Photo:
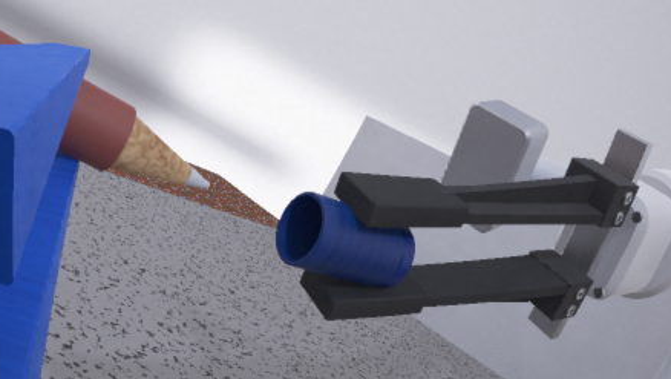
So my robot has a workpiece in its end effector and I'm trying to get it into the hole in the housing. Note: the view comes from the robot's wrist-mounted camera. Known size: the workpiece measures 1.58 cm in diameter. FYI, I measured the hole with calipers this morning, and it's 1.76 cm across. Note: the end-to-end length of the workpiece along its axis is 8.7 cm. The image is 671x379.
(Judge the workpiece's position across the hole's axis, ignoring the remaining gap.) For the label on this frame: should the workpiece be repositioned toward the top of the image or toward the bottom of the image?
Bottom

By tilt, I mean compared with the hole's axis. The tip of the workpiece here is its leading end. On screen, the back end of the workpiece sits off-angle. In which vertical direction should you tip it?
Down

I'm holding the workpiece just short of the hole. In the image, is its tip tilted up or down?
Down
